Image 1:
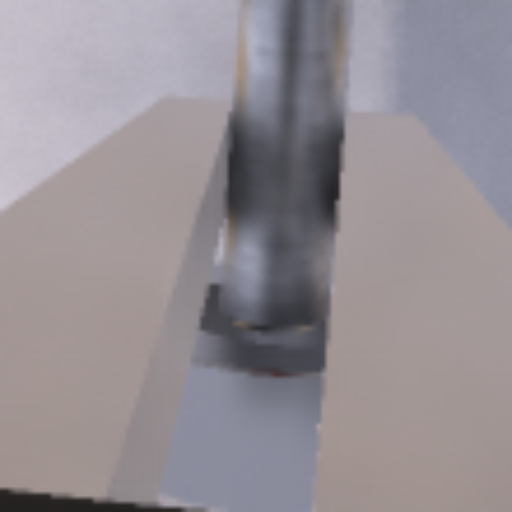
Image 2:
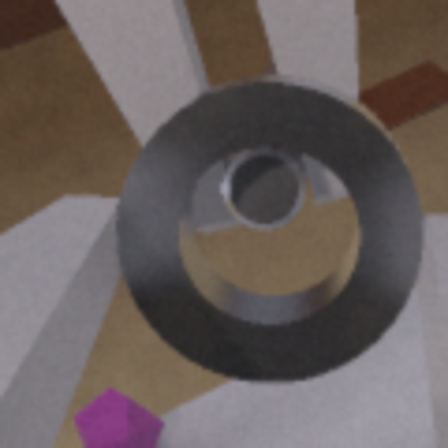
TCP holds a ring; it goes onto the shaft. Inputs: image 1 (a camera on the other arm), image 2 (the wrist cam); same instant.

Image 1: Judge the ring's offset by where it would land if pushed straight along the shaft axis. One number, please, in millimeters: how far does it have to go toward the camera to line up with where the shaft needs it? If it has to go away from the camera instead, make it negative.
+2.9 mm

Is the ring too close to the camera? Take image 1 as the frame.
No.
